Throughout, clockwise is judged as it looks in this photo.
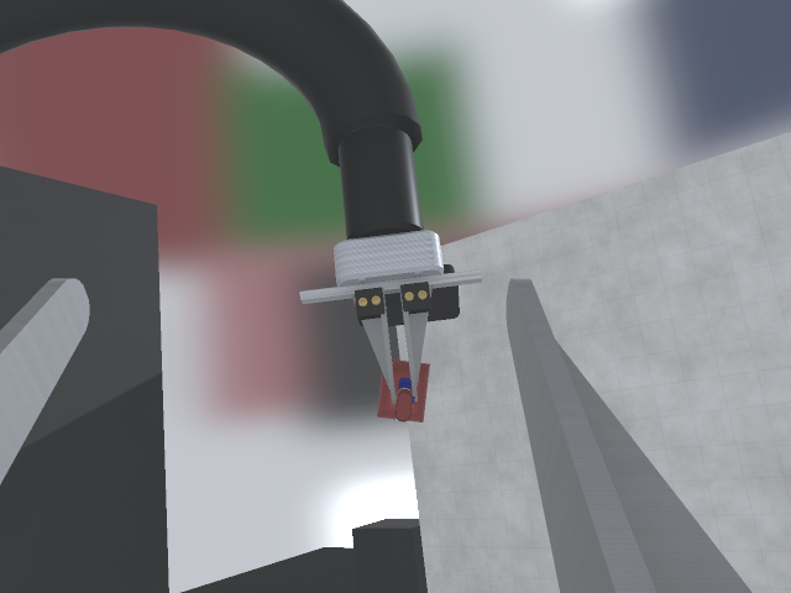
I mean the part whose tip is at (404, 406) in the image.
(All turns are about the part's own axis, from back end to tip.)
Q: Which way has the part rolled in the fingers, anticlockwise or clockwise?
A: Clockwise
